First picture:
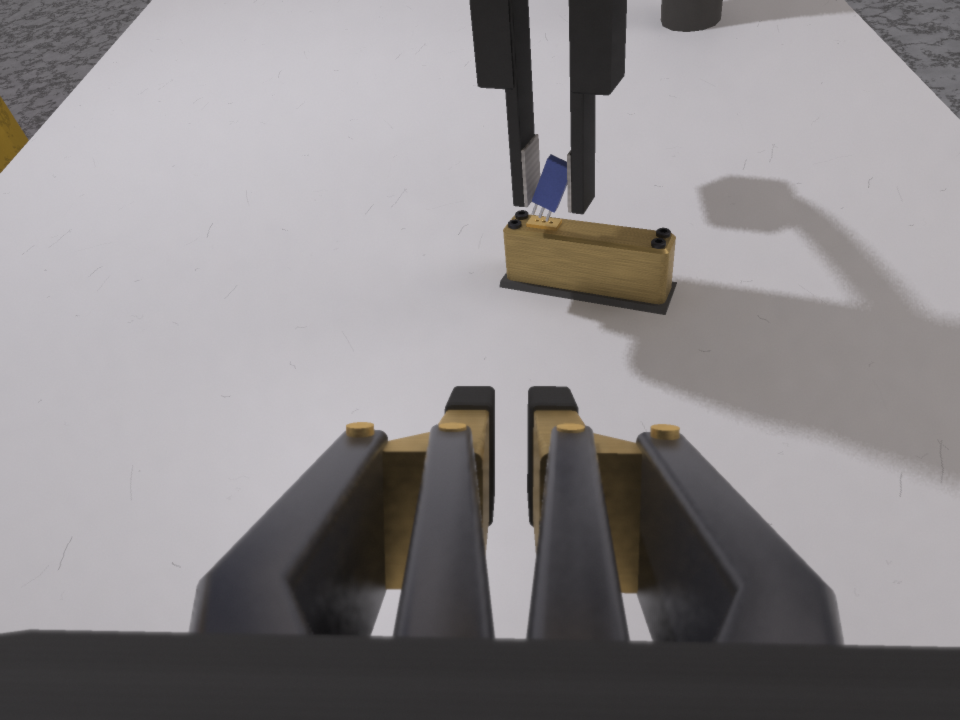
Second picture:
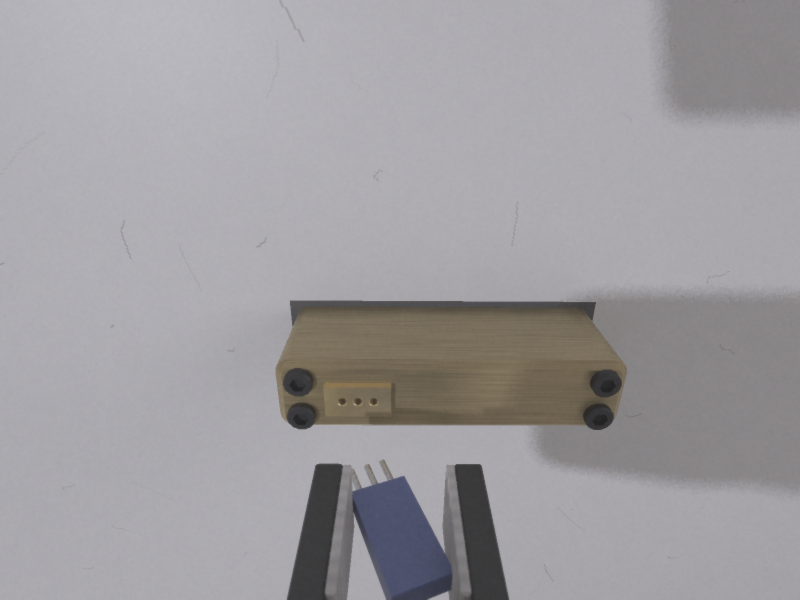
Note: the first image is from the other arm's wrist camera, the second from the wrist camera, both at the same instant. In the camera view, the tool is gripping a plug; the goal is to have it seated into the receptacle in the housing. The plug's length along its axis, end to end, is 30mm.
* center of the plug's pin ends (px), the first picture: [539, 217]
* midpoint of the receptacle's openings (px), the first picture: [544, 221]
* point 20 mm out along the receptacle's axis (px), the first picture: [542, 182]
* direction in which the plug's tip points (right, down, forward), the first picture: [-0.24, 0.61, 0.75]
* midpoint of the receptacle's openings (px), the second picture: [357, 402]
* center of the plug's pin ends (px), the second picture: [366, 466]
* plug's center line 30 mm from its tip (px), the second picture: [423, 592]
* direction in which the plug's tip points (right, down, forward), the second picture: [-0.38, -0.44, 0.82]
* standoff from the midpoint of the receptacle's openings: 8.3 mm
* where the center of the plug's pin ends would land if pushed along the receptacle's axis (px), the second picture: [369, 440]
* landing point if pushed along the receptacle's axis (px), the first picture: [540, 233]
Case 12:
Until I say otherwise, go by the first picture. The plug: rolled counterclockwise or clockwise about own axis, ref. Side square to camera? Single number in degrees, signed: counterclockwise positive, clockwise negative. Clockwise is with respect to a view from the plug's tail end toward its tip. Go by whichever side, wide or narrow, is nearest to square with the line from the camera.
-8.1
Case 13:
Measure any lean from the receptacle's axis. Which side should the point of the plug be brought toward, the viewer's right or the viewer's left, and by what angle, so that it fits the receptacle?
The viewer's right, 19.4°
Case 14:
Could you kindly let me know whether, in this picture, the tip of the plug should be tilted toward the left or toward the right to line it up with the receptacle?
The tip should be tilted toward the right.
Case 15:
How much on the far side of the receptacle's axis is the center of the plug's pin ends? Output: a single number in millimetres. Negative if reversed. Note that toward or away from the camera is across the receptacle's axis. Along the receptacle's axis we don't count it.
-10.9
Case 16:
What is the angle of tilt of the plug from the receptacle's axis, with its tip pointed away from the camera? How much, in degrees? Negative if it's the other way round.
10.3
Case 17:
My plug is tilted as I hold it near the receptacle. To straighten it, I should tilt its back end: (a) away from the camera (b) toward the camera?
a
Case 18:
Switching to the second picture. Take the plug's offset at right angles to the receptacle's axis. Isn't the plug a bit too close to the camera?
No
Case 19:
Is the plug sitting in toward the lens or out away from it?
out
